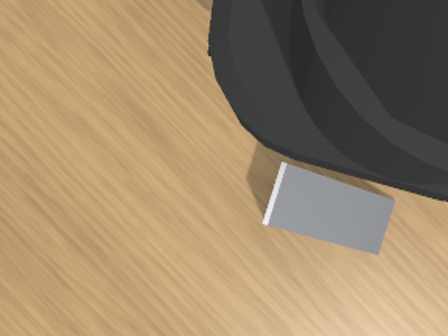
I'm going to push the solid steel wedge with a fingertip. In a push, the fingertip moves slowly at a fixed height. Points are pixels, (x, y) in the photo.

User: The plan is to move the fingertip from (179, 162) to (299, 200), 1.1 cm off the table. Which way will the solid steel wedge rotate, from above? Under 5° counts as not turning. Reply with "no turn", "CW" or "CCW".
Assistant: no turn
